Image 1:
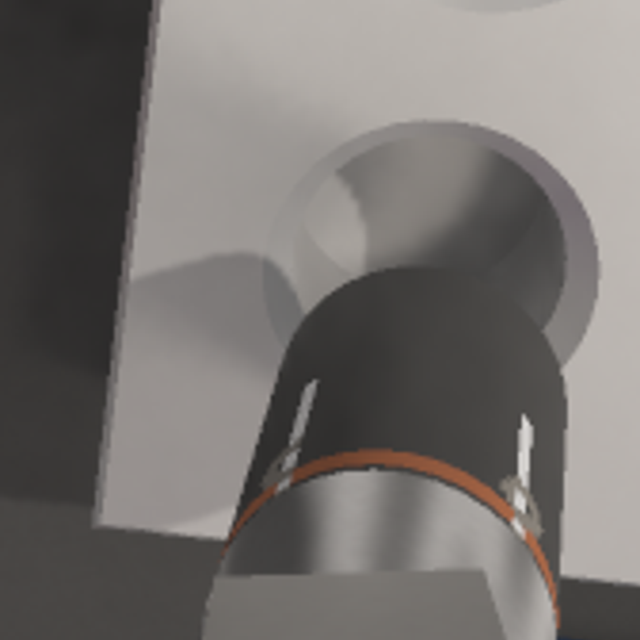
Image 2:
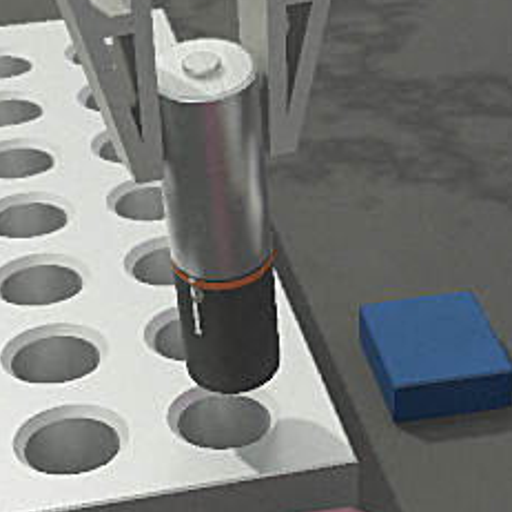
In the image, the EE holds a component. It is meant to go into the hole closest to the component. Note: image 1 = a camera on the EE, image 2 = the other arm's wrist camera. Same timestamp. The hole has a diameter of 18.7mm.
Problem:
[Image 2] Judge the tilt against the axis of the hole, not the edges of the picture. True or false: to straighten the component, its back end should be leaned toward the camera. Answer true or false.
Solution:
false
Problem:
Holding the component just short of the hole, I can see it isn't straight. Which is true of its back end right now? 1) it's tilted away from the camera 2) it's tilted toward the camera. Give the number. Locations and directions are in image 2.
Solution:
2
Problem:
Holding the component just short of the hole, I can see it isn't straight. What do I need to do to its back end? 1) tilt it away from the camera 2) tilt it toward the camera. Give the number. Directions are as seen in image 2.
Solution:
1
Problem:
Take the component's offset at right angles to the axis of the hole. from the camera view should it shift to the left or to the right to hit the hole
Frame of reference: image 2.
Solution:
to the left
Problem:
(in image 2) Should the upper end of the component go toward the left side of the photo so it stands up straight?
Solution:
No
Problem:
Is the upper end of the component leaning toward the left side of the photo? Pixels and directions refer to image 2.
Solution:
Yes
